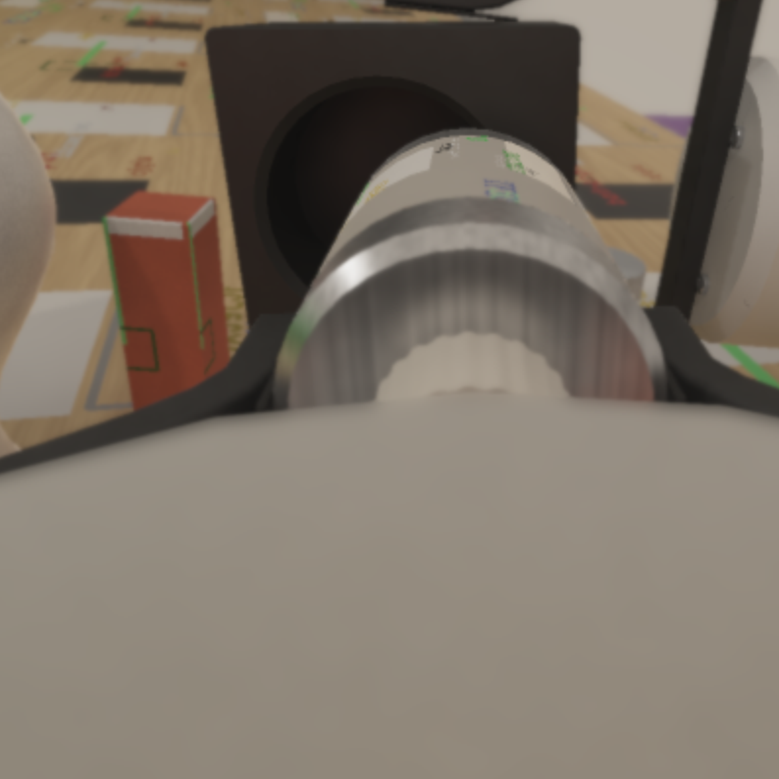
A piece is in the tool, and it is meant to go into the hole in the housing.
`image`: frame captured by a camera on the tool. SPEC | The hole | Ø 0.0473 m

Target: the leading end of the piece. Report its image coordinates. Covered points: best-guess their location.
[469, 245]
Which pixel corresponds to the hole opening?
[385, 213]
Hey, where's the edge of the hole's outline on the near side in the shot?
[410, 91]
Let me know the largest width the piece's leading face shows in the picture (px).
210 px
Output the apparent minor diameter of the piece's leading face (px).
202 px
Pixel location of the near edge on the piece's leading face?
[495, 142]
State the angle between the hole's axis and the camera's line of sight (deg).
16.1 degrees
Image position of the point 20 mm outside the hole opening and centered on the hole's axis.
[372, 242]
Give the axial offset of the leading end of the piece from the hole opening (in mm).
10 mm
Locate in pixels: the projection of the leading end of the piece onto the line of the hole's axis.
[379, 226]
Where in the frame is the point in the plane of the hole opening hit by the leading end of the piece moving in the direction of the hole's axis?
[469, 231]
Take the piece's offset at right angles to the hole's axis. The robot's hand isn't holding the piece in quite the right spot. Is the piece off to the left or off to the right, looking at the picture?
It's off to the right.
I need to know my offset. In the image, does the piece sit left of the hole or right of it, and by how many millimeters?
Right of it, 17 mm
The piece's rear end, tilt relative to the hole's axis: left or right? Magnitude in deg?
Right, 1.0 degrees
